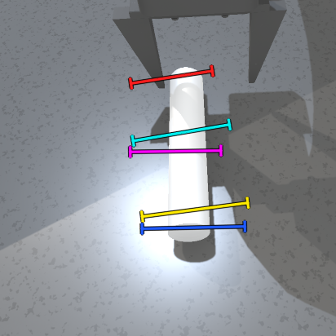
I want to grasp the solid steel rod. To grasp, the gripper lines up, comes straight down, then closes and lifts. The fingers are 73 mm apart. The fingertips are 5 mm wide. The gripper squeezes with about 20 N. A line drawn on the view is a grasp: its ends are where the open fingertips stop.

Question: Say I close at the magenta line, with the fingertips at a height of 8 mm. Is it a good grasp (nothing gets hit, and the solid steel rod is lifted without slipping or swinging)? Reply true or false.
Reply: true
